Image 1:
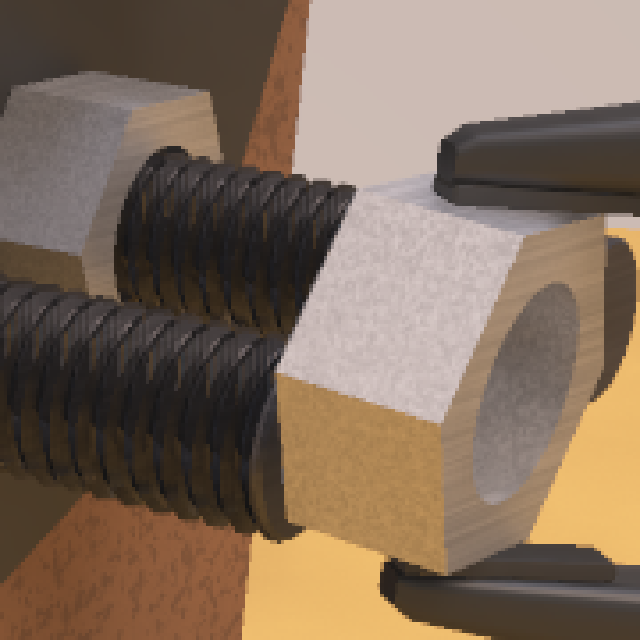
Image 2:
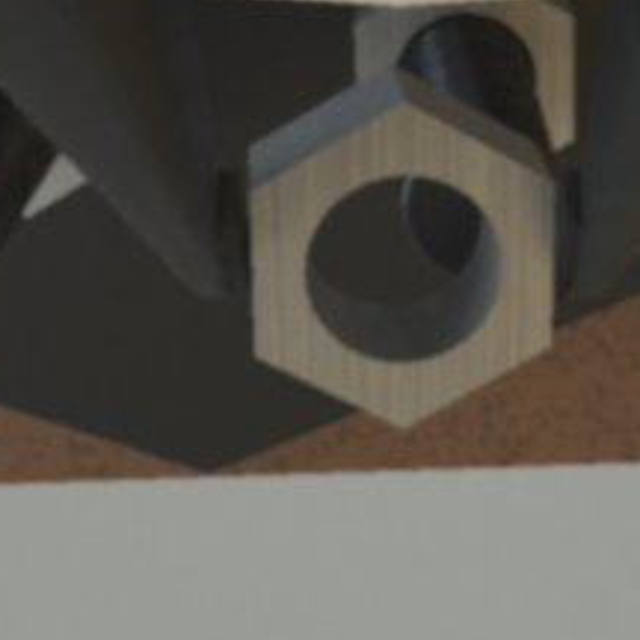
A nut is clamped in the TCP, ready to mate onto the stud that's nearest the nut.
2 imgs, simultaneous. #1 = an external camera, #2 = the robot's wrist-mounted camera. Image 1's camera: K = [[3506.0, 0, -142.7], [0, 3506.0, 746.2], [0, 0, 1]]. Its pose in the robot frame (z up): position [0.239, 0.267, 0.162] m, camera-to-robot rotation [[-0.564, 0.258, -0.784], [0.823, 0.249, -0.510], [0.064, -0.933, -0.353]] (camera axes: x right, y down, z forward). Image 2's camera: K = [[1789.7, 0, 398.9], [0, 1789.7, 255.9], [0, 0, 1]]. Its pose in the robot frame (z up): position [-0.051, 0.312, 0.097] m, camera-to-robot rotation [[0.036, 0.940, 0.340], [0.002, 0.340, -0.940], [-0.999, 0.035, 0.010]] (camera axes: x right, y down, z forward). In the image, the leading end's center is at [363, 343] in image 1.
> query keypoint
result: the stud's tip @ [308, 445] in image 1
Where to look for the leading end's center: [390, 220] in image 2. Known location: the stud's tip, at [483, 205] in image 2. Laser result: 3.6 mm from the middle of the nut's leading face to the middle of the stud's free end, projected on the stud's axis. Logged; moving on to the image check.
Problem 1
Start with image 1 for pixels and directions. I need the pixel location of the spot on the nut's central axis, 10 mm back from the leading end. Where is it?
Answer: [482, 380]

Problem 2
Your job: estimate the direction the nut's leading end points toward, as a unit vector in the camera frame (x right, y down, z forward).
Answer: [-0.82, -0.33, 0.48]

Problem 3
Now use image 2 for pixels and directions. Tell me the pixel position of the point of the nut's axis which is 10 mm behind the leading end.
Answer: [400, 256]

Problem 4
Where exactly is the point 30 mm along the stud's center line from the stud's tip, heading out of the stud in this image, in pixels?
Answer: [501, 325]

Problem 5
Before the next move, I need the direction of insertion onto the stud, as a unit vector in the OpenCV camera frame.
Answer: [0.00, -0.34, 0.94]

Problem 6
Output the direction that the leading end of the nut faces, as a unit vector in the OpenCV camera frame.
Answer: [-0.09, -0.34, 0.94]

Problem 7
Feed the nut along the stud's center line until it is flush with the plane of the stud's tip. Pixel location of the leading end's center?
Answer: [391, 208]

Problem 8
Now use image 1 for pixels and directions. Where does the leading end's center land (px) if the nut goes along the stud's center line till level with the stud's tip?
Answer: [321, 334]

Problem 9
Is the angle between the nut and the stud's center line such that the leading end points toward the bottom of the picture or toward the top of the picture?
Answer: Up

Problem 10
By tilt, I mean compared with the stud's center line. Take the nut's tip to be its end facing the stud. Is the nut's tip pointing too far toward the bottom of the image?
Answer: No

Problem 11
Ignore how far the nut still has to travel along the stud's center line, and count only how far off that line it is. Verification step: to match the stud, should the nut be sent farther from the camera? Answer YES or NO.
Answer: YES

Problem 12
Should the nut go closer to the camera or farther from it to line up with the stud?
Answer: Farther

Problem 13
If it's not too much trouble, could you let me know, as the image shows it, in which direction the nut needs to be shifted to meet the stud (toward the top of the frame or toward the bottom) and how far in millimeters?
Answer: Toward the bottom of the frame, 8 mm

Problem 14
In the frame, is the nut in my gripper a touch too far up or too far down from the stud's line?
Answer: up

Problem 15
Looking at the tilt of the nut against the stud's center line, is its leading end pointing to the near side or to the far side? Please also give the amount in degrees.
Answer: Near side, 1°
